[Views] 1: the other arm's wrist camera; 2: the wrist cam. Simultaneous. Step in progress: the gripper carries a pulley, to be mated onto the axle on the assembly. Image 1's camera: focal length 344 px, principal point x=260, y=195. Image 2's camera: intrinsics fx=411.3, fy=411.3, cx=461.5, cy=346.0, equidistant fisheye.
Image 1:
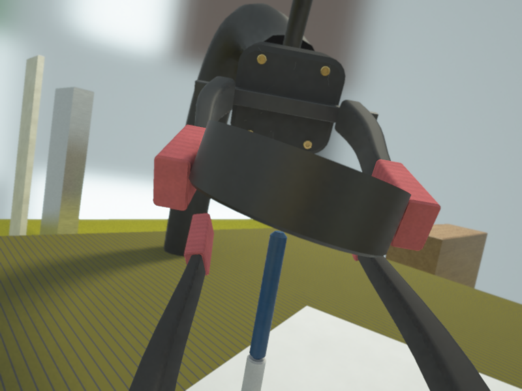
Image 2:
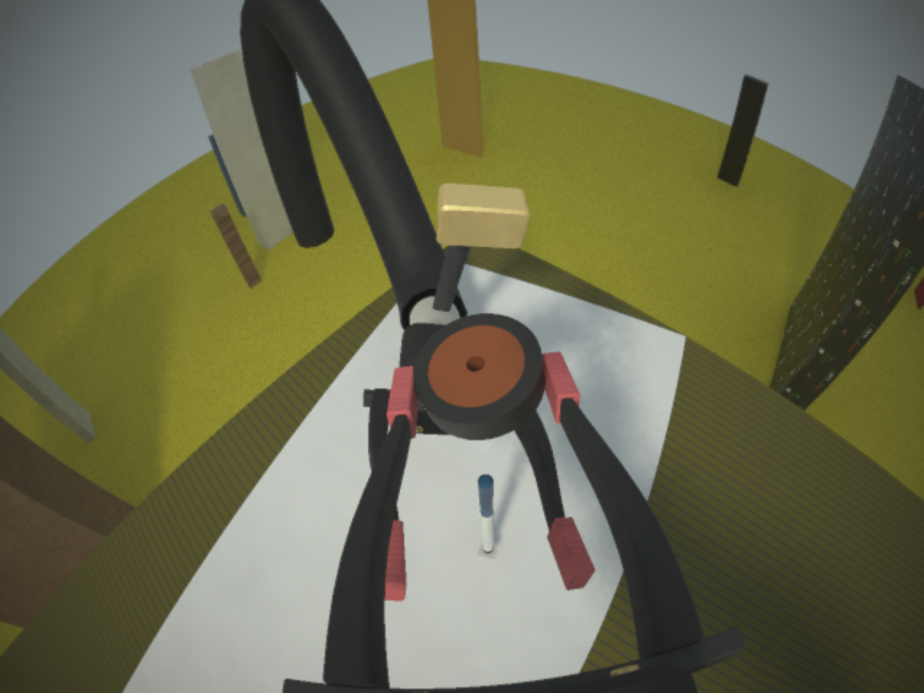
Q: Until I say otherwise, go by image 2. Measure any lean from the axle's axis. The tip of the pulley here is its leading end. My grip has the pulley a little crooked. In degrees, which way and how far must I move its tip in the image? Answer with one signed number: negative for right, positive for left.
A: 11°
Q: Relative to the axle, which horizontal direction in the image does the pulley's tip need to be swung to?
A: Left
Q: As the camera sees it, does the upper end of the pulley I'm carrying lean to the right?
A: No
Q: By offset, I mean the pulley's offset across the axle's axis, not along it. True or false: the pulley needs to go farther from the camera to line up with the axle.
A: False
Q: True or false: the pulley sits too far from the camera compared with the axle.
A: True
